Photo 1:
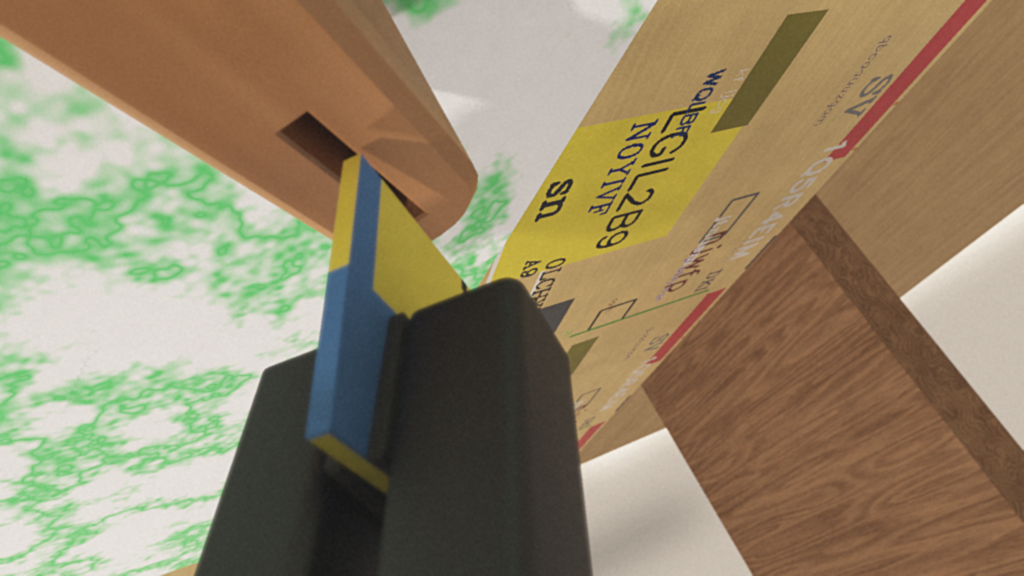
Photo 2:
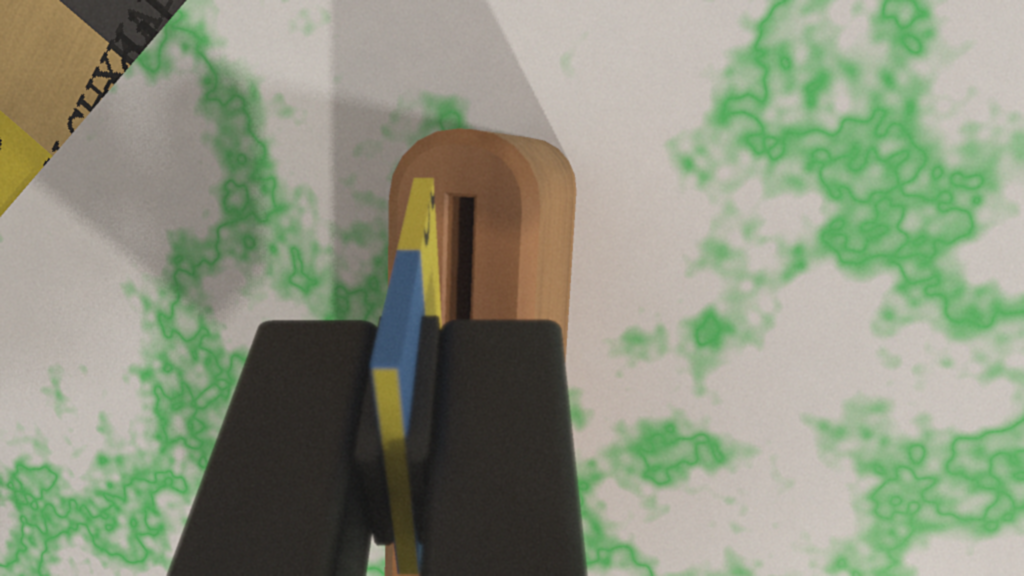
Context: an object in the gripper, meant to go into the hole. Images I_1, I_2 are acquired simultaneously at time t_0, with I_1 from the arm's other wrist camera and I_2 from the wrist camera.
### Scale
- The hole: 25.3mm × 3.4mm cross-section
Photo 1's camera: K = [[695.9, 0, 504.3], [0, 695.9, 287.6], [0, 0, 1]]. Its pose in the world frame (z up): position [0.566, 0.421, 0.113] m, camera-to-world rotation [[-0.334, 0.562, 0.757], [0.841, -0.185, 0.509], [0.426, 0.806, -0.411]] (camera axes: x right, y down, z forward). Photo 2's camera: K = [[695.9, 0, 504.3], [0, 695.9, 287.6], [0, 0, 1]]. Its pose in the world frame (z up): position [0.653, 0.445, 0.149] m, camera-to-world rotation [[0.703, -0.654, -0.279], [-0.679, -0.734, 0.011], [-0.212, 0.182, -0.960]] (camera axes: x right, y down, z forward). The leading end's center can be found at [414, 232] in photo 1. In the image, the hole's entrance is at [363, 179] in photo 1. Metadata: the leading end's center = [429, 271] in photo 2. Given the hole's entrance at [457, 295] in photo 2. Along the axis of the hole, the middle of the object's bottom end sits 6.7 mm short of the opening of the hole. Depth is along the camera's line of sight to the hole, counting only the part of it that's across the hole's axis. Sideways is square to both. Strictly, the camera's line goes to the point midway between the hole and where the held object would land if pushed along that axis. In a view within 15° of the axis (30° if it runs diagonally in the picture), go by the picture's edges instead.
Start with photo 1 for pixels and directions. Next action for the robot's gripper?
Swing the object's rear end 19 degrees right and 18 degrees farther from the camera, pivoting on its leading end. Shift the object 2.7 mm left and 3.6 mm closer to the camera. Then push it straight in.
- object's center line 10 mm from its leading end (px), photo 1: [412, 298]
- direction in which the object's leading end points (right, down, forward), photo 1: [-0.07, -0.74, 0.67]
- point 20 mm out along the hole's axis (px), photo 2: [402, 334]
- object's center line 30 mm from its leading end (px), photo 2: [401, 464]
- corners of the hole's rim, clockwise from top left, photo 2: [447, 195], [473, 197], [467, 391], [442, 388]
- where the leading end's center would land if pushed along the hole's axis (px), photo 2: [446, 262]
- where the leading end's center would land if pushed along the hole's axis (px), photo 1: [393, 187]
